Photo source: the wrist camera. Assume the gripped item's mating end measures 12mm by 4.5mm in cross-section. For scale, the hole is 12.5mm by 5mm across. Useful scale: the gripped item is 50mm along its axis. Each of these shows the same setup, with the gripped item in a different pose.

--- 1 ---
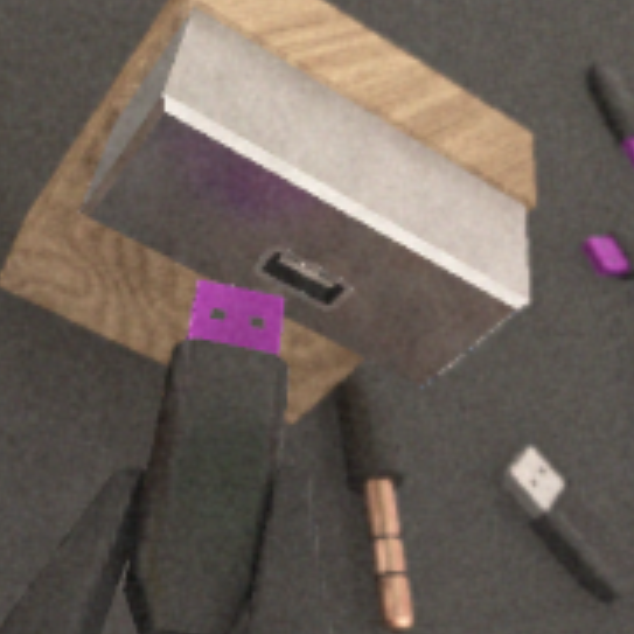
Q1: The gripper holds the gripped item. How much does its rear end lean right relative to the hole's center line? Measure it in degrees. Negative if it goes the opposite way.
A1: 3
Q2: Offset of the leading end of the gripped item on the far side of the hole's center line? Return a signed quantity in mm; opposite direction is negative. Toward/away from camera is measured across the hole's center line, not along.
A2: -7.0
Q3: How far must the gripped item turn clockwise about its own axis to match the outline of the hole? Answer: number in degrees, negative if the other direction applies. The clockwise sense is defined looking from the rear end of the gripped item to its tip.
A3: 18
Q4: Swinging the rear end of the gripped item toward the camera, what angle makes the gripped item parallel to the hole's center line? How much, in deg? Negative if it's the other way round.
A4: 0
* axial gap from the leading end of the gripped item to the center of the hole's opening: 12.7 mm

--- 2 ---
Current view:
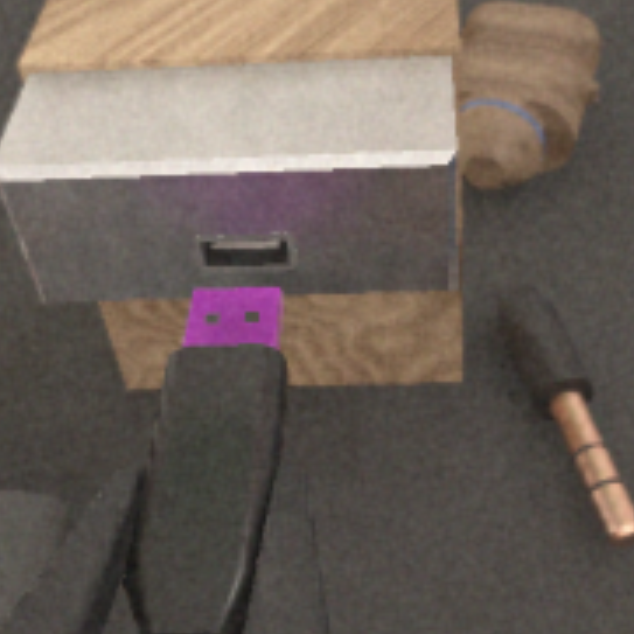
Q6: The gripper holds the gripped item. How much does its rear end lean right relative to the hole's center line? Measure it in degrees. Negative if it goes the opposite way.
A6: 0
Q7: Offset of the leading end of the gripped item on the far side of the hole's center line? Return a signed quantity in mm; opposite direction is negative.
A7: 0.0
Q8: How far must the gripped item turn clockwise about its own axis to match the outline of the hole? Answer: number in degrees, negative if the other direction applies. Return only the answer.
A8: 0
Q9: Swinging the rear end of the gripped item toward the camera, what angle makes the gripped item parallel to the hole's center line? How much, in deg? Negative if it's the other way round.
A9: 0
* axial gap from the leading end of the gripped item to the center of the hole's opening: 8.8 mm

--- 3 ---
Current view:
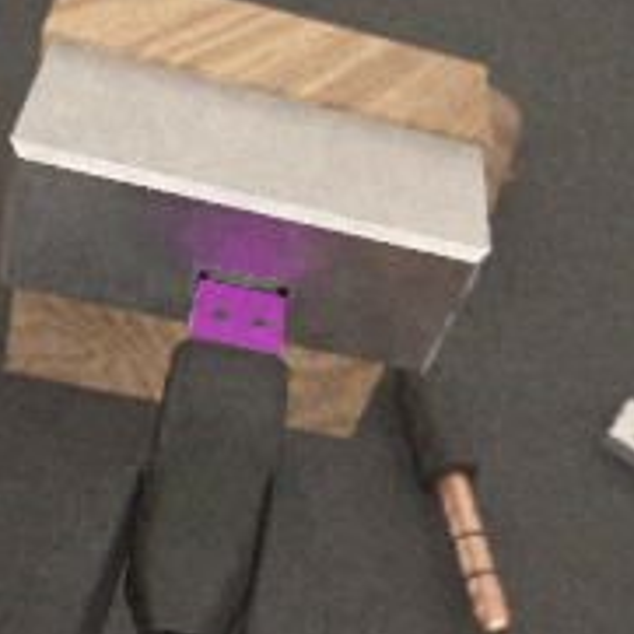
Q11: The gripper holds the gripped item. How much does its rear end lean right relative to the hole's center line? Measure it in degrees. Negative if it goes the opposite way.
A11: 0
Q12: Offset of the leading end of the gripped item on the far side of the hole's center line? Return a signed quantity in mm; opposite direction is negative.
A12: -0.1
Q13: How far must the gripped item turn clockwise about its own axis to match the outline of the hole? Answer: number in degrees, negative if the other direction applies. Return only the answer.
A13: 0
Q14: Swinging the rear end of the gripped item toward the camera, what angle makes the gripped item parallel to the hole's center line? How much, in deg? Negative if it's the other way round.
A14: 0
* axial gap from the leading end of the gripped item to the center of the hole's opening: 1.3 mm

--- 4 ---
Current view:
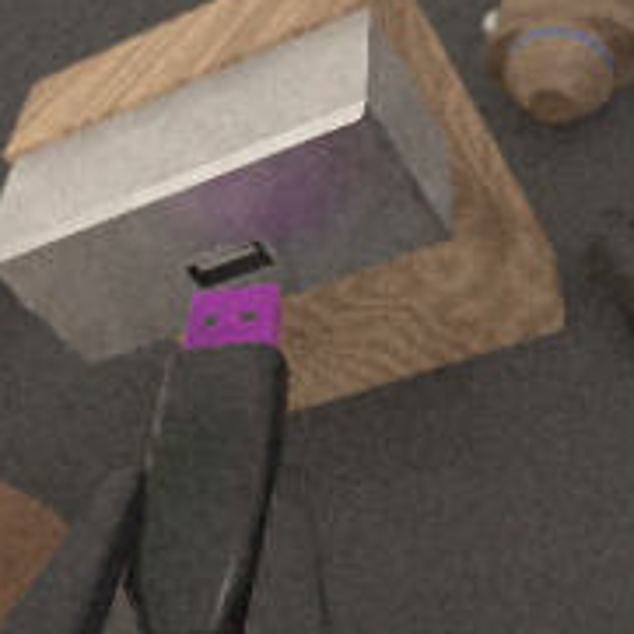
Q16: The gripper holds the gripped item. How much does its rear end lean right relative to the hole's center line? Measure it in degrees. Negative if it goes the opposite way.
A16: 0
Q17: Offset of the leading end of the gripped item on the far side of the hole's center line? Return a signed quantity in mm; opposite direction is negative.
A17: -1.5
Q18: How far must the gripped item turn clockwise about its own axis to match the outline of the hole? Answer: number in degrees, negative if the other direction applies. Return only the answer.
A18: -17
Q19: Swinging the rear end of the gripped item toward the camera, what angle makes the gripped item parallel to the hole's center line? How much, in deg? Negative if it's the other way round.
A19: 0
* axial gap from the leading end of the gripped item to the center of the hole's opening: 7.3 mm

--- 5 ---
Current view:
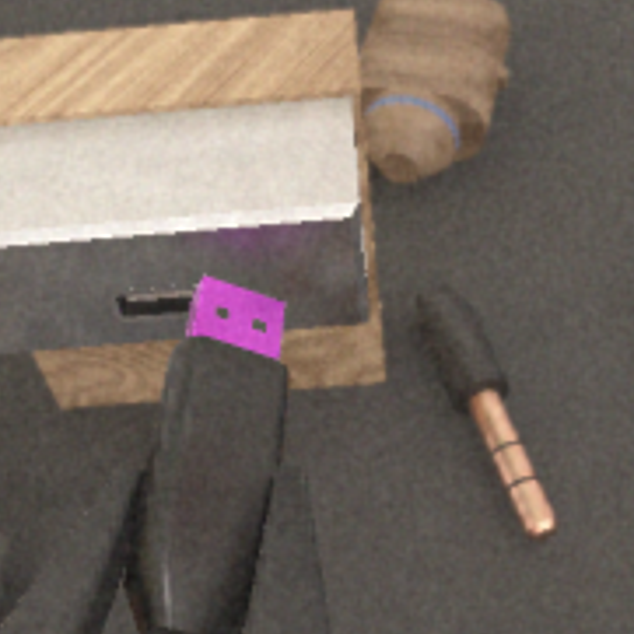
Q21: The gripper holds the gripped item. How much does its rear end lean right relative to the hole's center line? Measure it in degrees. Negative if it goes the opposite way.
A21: -5
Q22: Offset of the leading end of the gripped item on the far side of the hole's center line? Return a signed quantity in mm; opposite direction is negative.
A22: -10.6
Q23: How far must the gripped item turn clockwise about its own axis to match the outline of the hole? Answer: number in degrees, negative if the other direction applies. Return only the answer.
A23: -30
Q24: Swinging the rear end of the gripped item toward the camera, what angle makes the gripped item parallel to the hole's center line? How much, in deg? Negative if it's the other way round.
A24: -4
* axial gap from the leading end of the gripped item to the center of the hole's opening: 6.7 mm

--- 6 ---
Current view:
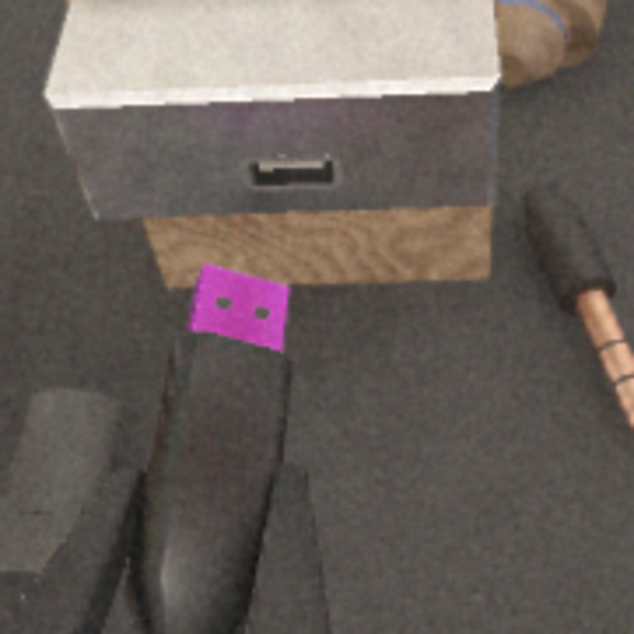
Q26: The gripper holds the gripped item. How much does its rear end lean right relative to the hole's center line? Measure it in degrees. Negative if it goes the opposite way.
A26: -2
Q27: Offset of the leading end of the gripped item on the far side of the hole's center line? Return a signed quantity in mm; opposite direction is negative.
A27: -0.6
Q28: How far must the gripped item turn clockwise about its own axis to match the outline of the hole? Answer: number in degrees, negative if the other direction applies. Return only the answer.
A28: -26
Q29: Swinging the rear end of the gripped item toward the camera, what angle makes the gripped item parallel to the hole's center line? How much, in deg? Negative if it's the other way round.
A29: -1
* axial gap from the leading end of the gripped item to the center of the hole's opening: 21.2 mm

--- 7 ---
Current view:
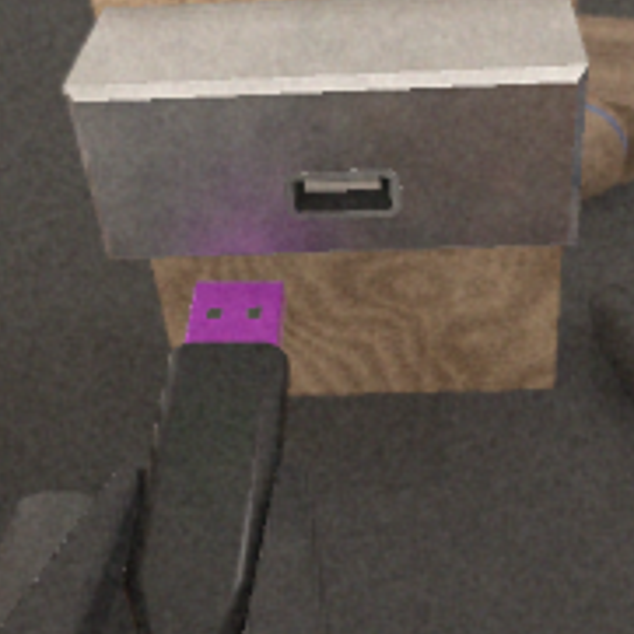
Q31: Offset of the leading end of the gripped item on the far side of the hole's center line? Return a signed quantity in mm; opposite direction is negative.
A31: 17.8
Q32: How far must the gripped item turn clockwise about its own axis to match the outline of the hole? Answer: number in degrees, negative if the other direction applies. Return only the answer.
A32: 0
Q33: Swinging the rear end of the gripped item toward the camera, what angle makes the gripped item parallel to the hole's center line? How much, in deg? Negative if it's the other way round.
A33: 9
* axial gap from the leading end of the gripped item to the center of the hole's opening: 0.6 mm

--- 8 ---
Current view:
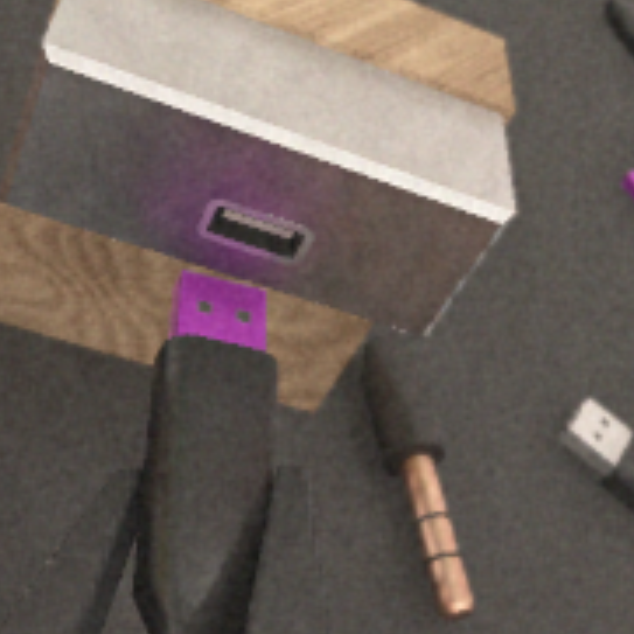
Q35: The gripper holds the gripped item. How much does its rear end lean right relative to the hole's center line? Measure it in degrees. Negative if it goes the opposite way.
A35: 5
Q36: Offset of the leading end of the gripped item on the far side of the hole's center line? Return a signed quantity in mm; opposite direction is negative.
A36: 8.5
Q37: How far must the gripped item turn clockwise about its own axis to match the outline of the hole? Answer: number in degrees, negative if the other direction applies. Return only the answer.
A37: -1
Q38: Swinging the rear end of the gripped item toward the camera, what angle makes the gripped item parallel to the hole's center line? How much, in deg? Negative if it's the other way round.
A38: 5
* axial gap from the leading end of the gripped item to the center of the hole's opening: 2.9 mm
